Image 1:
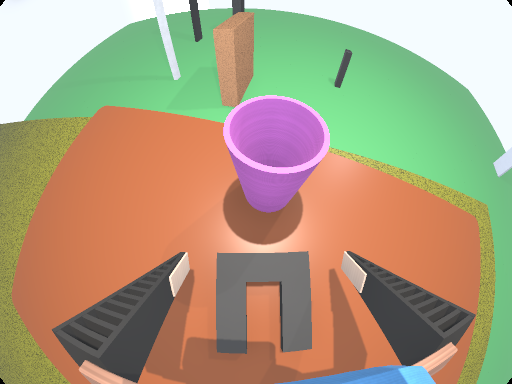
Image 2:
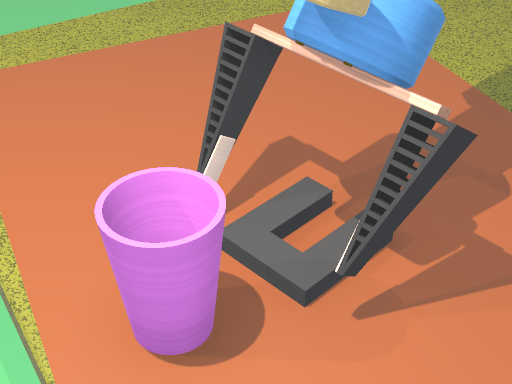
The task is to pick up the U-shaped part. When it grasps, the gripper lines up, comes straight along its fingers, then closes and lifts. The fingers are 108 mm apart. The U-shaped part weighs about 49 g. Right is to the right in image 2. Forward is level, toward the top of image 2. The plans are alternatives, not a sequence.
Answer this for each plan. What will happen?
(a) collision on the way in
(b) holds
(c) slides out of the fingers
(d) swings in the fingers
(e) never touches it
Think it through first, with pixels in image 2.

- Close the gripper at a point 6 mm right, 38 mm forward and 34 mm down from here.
Open fingertips: [221, 192] and [341, 269]
Their height above the table: -2 mm
Way in: a finger hits the U-shaped part at [368, 240].
Answer: a

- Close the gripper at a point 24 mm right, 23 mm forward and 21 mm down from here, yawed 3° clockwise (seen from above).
Open fingertips: [250, 188] and [374, 273]
Their height above the table: 11 mm
Way in: clear.
The fingers overlap it by 7 mm from their tips.
Width at the pads: 72 mm
Once gripped, the pads press on it about 5° from head-on.
Weight: about 49 g
Center of mass: [301, 239]
The pads can hold that.
Answer: b

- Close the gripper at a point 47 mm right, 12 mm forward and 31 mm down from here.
Open fingertips: [283, 211] and [418, 296]
Their height above the table: 1 mm
Way in: a finger hits the U-shaped part at [296, 185].
Answer: a

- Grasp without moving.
Open fingertips: [207, 184] and [341, 271]
Their height above the table: 32 mm
Way in: clear.
Between the pads: nothing. They close 19 mm short of it.
Answer: e

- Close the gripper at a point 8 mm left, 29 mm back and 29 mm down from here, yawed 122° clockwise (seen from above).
Open fingertips: [160, 312] and [347, 282]
Their height above the table: 3 mm
Way in: a finger hits the cup at [154, 273].
Answer: a
